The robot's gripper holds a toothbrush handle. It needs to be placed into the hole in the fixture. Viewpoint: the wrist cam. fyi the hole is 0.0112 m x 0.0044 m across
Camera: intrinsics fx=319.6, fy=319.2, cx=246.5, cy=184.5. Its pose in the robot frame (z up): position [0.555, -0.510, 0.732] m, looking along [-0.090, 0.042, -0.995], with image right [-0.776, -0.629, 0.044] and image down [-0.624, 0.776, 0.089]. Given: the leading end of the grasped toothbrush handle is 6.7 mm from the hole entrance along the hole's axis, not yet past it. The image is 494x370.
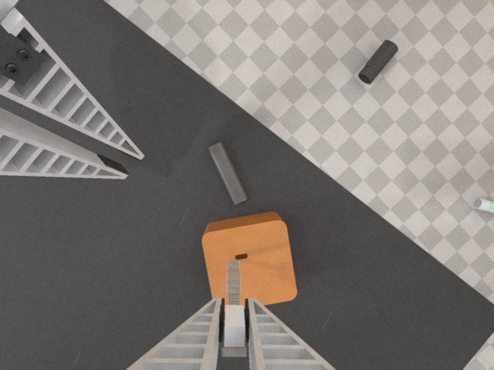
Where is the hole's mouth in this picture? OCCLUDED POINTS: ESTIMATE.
(241, 256)
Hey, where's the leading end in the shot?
(233, 260)
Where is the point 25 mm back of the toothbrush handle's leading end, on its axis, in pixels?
(233, 271)
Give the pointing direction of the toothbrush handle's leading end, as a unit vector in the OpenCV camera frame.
[-0.05, -0.09, 1.00]
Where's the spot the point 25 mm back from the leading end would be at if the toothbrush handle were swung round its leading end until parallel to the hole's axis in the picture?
(233, 271)
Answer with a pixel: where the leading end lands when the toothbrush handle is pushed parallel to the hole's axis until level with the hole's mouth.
(233, 257)
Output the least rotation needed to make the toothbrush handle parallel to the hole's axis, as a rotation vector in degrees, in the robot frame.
[0, 0, 0]
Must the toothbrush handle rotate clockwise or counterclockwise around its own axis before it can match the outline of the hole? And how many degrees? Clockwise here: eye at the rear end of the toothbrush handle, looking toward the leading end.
11° counterclockwise
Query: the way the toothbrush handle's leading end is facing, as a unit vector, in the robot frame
[0.00, 0.00, -1.00]
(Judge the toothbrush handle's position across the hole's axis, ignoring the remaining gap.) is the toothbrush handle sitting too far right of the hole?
no
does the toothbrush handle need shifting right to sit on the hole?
yes
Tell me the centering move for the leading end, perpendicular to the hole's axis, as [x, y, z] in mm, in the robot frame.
[-4.7, -5.0, 0.0]
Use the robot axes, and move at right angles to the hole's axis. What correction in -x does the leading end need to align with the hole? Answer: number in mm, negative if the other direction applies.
+5
